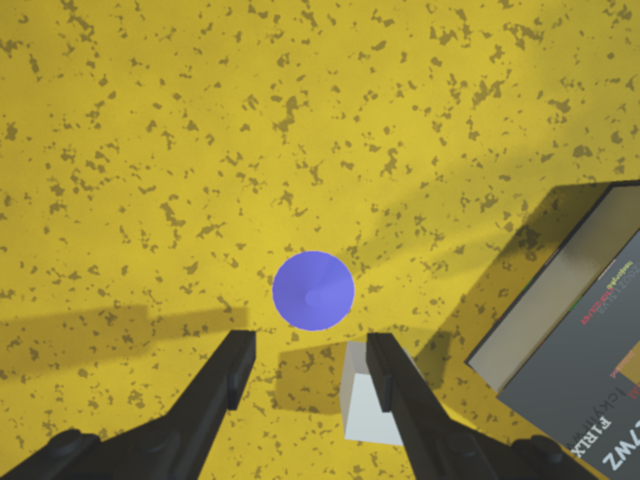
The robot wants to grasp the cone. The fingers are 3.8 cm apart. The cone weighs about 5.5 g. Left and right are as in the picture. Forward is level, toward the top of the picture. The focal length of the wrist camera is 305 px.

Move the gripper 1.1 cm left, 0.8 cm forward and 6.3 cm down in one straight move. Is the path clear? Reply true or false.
false

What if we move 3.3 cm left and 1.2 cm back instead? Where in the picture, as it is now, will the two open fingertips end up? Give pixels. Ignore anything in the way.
[162, 376] and [271, 378]

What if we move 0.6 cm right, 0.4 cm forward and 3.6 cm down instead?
[283, 300] and [365, 302]
